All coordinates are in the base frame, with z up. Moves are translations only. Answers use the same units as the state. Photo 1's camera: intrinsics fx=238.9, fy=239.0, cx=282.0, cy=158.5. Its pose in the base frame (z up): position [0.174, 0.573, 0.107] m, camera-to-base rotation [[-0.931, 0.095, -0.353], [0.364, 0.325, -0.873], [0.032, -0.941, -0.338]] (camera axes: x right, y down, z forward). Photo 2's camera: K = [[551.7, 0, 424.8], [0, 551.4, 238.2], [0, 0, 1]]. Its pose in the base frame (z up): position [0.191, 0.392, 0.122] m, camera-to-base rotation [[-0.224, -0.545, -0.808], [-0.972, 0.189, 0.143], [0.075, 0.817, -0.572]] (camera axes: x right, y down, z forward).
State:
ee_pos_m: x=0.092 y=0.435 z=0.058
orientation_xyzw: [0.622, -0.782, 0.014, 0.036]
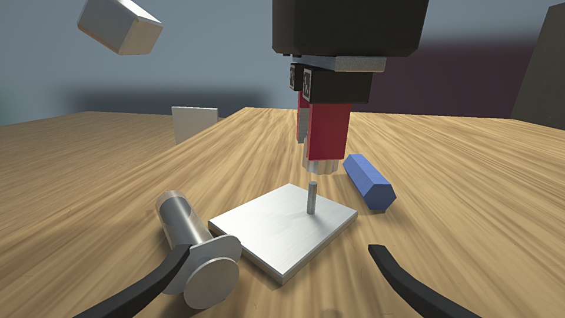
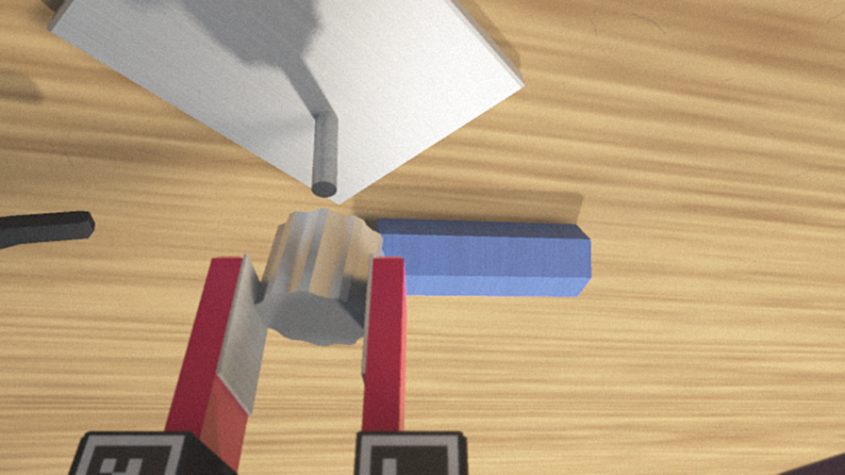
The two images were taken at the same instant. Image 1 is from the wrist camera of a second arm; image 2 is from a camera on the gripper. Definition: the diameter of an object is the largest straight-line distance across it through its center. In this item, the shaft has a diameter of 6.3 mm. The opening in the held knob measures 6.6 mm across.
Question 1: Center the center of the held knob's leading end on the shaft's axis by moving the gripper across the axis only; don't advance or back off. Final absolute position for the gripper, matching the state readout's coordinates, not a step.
x=0.096 y=0.436 z=0.058
